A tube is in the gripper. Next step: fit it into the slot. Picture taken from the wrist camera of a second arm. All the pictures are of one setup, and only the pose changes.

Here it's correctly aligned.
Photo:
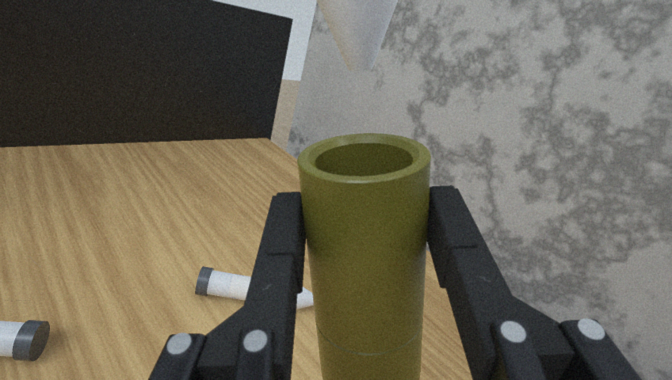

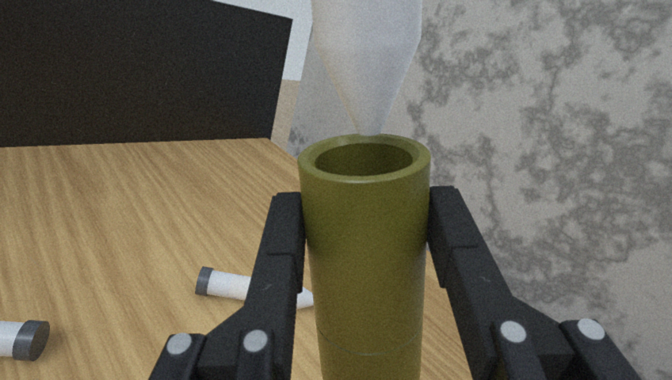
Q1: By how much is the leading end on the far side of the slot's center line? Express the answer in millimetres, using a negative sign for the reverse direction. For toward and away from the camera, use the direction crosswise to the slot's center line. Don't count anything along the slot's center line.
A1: -6.4

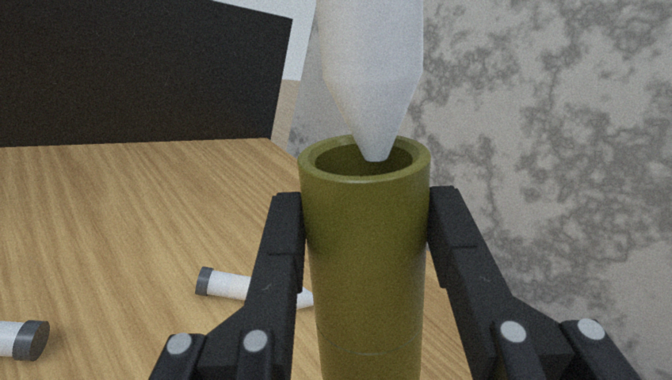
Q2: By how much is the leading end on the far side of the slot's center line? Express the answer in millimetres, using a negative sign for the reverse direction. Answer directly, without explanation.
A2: -4.4

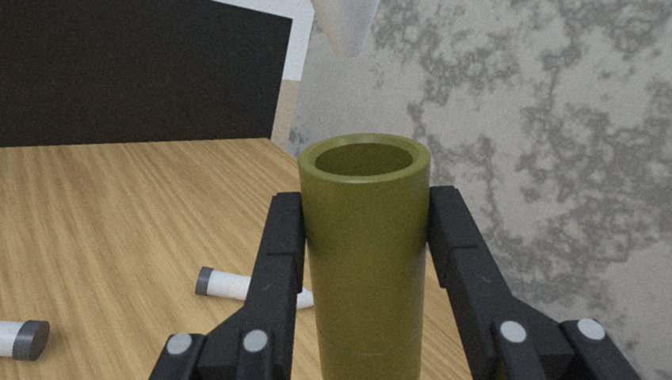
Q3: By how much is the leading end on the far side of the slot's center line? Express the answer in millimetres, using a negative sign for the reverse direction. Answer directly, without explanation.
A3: +1.1

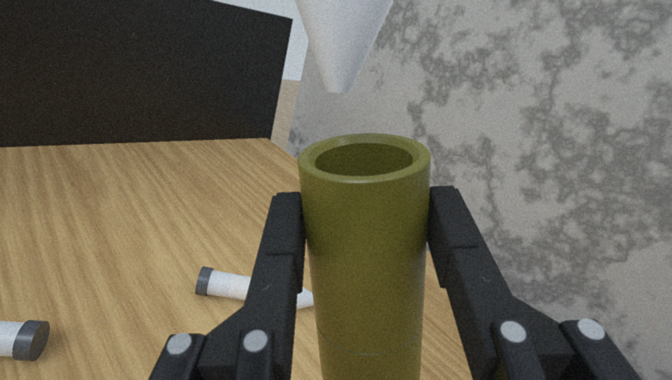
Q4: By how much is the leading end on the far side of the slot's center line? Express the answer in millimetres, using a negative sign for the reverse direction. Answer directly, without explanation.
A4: +0.8

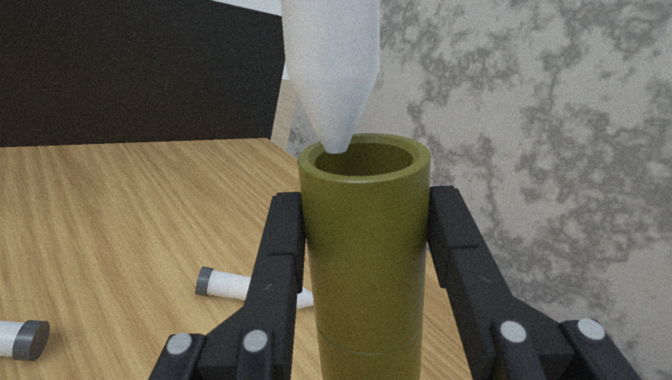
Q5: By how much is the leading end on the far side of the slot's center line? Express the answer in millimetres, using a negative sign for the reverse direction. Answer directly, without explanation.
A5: +3.1
